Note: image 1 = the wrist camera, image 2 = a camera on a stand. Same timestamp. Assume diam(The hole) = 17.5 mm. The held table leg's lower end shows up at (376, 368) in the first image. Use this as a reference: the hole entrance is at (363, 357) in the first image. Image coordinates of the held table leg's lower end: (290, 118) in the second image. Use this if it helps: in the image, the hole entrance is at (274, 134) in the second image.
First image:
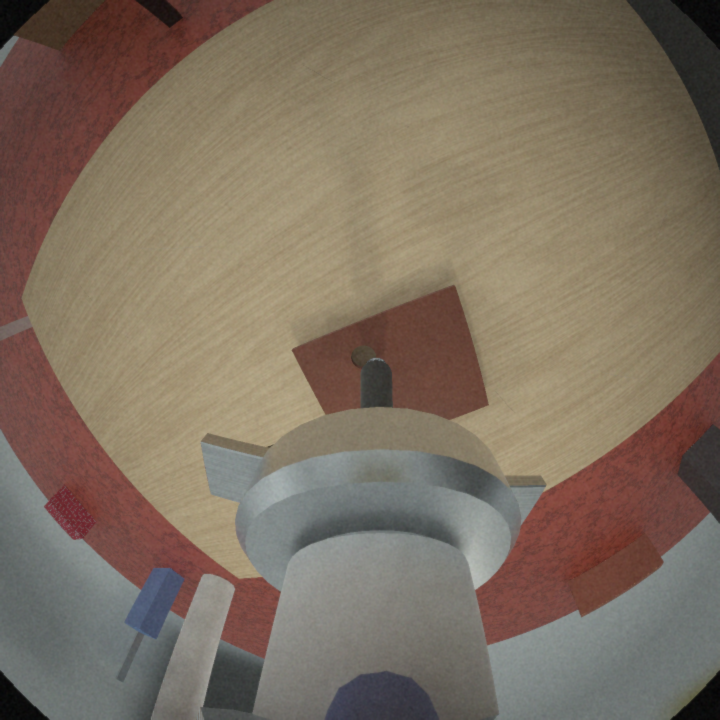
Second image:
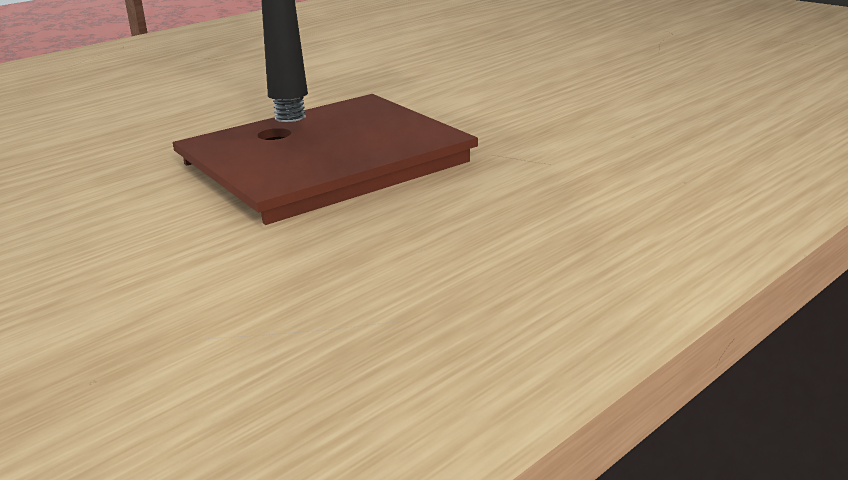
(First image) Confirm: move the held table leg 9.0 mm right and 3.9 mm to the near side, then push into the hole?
No. That move goes the wrong way. Tilt the held table leg's tail end 3° to the far side, pivoting on its leading end. Move the held table leg 9.0 mm left and 3.9 mm to the near side. Then slide it straight in.
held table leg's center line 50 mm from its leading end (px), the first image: (376, 401)
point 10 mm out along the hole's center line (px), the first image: (362, 362)
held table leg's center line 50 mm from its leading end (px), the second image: (280, 18)
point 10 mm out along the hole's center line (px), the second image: (272, 115)
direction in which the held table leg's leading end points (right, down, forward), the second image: [0.04, 0.91, 0.41]
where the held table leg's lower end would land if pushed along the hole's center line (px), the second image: (292, 134)
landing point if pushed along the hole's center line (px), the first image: (376, 363)
